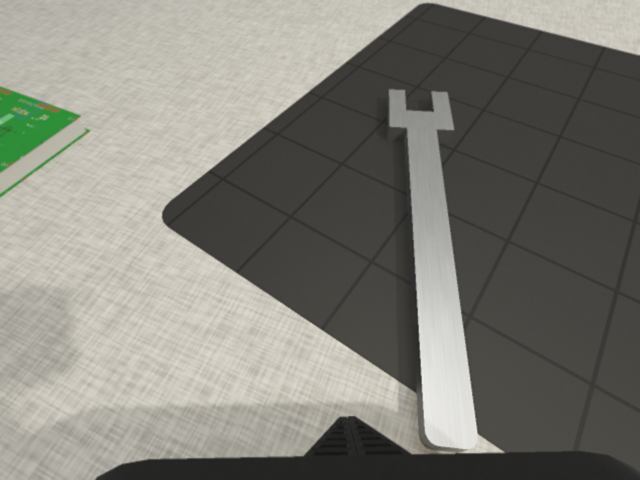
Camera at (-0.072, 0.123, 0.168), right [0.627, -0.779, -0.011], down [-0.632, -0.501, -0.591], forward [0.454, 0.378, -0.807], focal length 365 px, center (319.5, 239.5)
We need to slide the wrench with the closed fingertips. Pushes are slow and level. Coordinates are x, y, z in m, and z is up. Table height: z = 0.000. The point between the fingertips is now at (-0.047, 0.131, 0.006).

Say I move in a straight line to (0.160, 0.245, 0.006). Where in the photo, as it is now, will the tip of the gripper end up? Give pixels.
(386, 95)

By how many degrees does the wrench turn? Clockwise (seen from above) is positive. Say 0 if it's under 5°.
0

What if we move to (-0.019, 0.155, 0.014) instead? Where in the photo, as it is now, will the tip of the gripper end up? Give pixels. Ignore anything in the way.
(341, 333)

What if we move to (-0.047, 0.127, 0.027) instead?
(360, 428)
